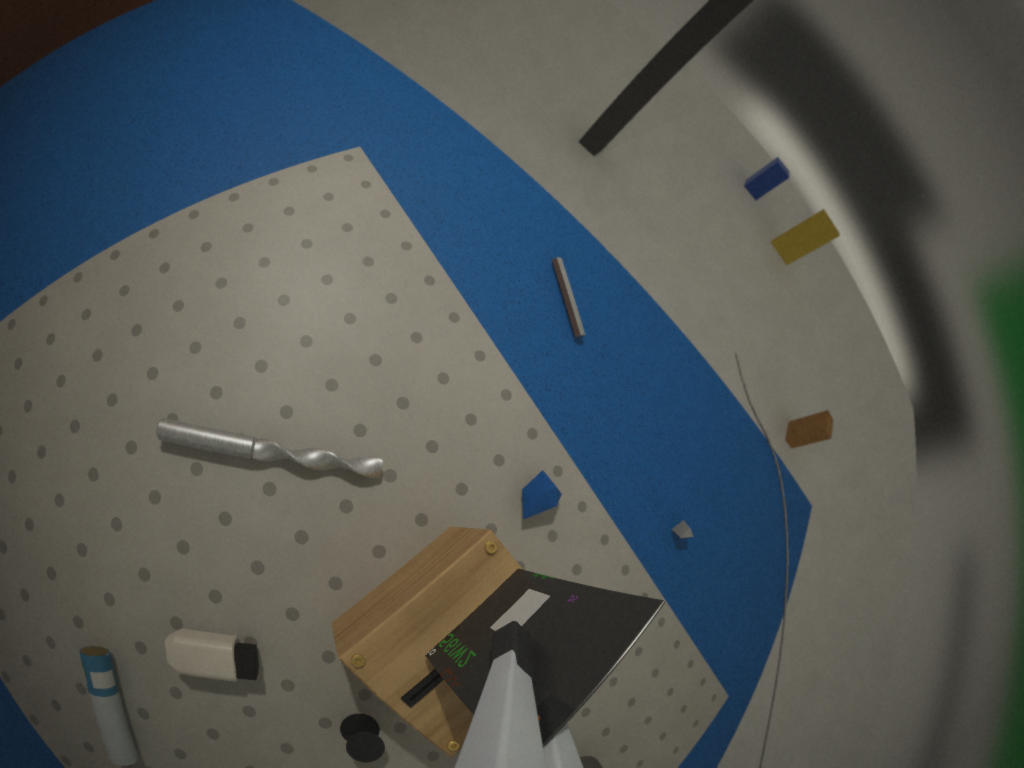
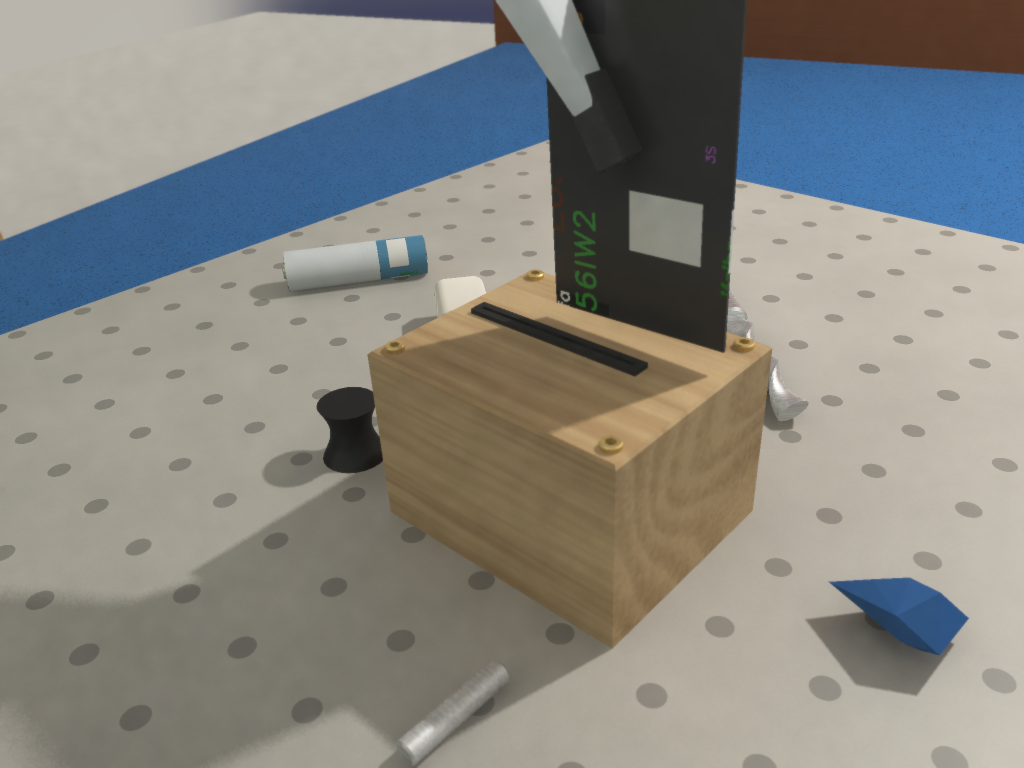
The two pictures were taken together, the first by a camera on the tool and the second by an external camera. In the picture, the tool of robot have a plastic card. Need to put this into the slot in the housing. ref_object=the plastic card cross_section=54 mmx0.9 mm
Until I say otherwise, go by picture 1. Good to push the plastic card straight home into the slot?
Not yet. Move the plastic card 5.9 mm to the left and 21.5 mm toward the bottom of the picture. Then push it straight in.
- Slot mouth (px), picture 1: [457, 659]
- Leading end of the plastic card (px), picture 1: [473, 612]
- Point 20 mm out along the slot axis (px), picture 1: [475, 674]
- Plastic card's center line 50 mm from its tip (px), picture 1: [529, 646]
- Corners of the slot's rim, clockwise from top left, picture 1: [410, 697], [500, 617], [502, 619], [412, 699]
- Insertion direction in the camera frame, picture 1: [-0.44, 0.28, 0.85]
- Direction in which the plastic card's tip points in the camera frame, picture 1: [-0.42, 0.27, 0.87]
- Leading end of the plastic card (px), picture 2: [635, 326]
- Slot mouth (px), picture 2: [553, 334]
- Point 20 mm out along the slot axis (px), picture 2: [552, 267]
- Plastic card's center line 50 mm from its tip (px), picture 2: [636, 141]
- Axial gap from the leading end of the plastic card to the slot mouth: 3.1 mm
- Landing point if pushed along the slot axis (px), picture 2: [635, 336]
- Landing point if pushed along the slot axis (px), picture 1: [470, 610]
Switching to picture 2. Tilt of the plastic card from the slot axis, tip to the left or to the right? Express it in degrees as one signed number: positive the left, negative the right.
-1.3
